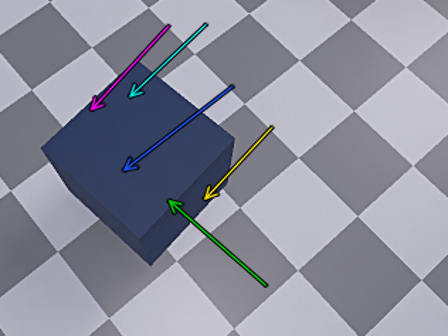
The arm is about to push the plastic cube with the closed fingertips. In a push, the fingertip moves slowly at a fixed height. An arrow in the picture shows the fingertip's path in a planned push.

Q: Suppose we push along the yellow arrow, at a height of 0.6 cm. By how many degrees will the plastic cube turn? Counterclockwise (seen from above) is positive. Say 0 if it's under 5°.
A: -34
